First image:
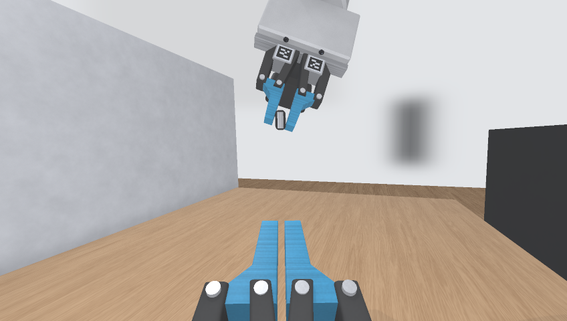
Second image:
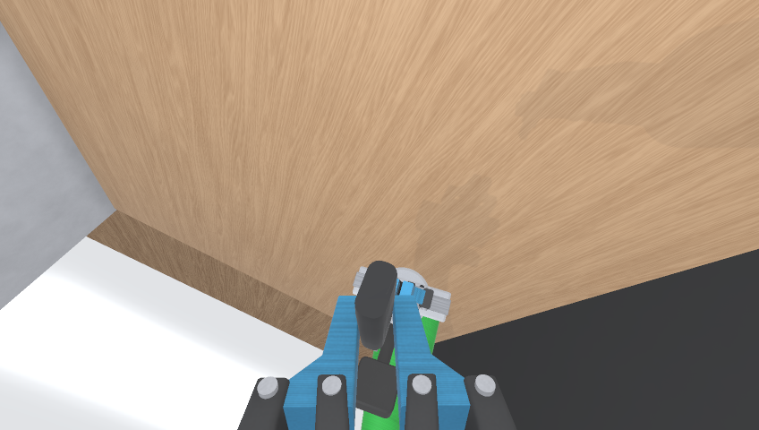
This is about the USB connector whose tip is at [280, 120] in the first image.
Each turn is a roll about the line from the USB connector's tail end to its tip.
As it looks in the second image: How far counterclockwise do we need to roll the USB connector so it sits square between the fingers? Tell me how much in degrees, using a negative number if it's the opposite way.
19
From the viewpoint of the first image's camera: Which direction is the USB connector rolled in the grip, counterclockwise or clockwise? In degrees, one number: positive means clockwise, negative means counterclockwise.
-19
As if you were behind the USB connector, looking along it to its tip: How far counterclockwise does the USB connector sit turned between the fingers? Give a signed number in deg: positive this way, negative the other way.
-19
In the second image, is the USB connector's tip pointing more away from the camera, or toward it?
Away
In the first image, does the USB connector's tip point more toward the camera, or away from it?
Toward
